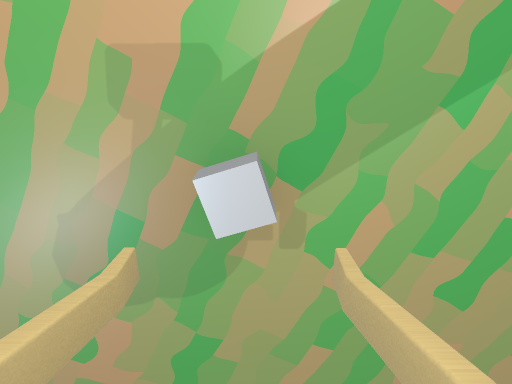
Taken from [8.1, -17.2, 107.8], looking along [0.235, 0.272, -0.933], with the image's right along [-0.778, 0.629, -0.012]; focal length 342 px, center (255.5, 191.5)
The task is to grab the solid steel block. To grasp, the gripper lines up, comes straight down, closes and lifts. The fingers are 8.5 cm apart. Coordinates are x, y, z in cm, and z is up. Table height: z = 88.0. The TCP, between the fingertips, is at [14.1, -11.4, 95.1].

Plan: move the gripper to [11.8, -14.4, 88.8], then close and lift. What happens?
A finger catches its edge, and pushes it aside.
